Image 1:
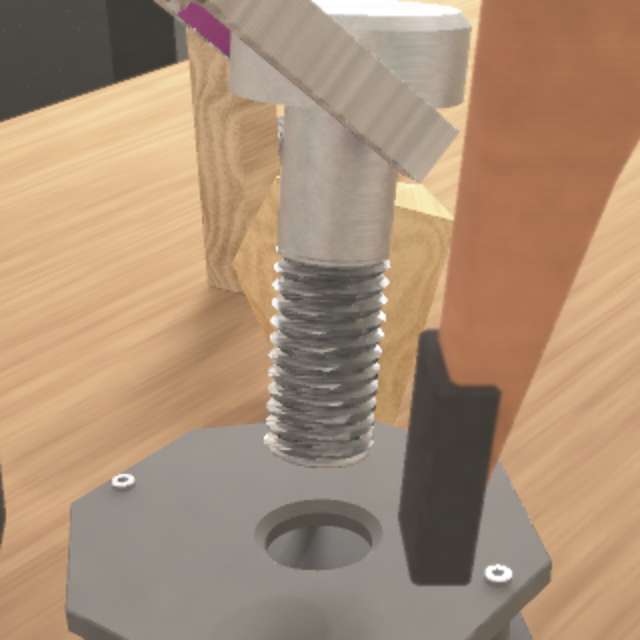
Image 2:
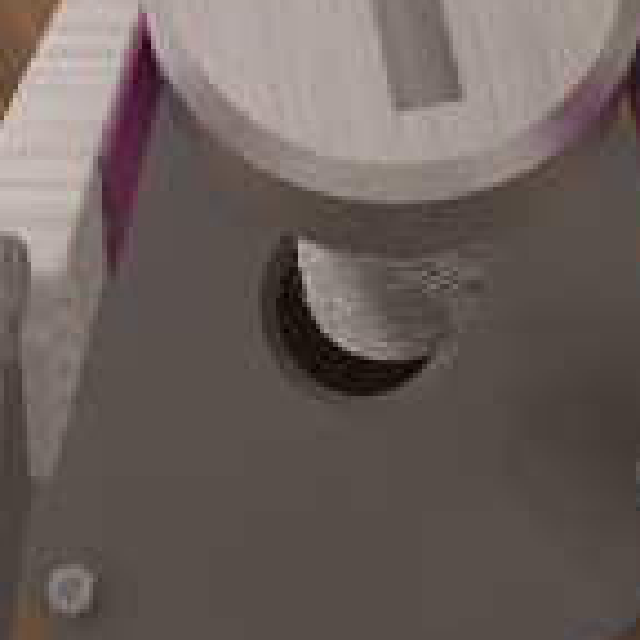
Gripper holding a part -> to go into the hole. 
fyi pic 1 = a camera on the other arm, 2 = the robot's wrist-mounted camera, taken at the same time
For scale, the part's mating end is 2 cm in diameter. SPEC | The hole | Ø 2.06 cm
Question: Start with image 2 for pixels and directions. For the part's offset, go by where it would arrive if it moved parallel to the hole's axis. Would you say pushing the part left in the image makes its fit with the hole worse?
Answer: No
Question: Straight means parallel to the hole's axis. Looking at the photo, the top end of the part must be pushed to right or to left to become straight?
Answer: right
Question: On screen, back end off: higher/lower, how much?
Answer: Higher, 8.2°
